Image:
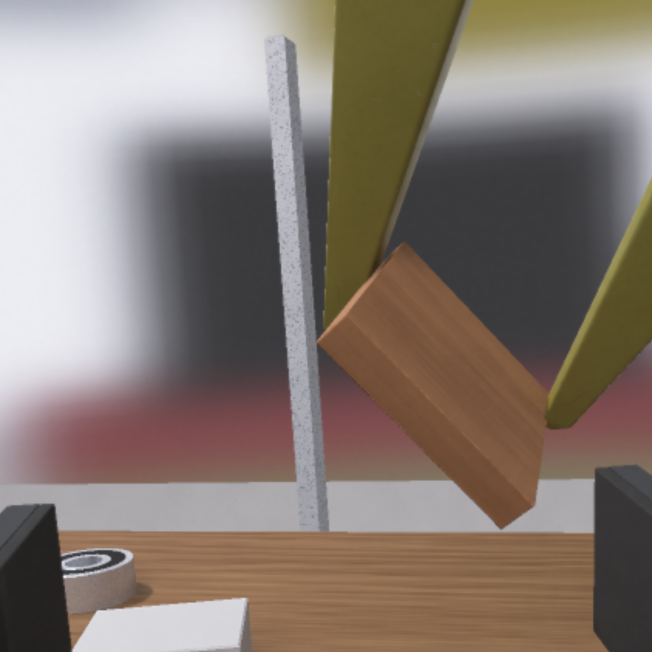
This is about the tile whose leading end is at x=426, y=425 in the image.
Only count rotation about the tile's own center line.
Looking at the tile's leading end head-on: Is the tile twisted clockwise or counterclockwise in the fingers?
clockwise
